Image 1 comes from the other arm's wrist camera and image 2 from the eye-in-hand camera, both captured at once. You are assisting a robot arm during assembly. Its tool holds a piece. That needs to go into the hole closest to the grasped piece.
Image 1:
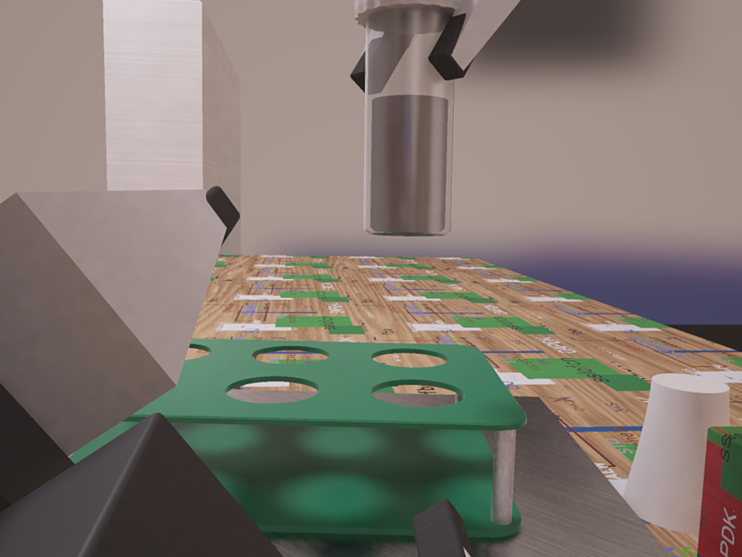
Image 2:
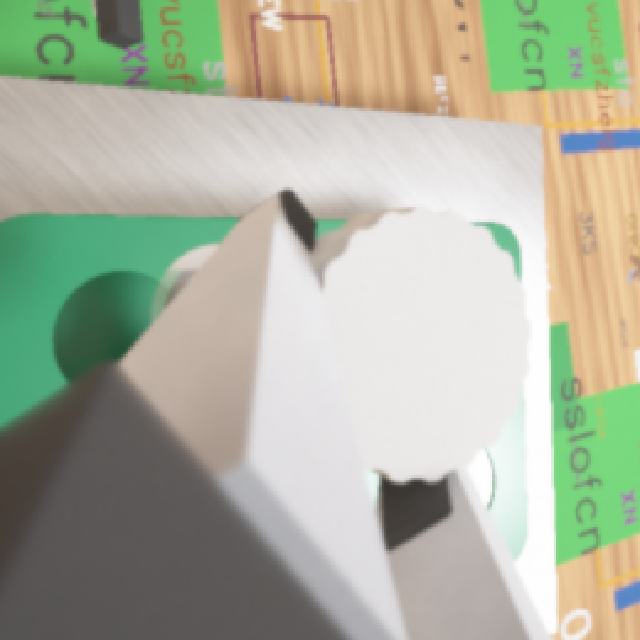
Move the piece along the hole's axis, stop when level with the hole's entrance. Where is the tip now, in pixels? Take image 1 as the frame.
(402, 398)
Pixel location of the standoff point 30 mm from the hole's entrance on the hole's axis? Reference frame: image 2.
(166, 346)
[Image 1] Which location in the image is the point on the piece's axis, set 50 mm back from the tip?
(411, 28)
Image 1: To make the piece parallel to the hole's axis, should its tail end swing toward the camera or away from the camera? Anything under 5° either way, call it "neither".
neither
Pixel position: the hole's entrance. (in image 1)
(417, 392)
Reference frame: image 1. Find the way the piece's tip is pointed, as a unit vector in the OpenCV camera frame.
[-0.01, 0.99, 0.11]
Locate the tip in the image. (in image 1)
(407, 234)
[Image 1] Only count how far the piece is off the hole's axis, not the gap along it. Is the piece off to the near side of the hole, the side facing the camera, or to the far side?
near
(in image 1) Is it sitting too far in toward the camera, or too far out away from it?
Too far in toward the camera
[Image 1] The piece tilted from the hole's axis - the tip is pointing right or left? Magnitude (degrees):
right, 1°
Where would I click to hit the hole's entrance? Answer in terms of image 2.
(120, 335)
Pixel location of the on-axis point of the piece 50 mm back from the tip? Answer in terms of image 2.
(382, 335)
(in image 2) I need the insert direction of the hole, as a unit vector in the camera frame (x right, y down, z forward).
[-0.52, 0.10, 0.85]
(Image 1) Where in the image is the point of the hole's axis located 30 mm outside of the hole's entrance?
(421, 280)
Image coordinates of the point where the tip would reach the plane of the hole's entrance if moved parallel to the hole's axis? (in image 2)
(143, 305)
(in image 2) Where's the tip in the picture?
(218, 314)
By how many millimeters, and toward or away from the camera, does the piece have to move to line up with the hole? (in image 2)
3.1 mm toward the camera.
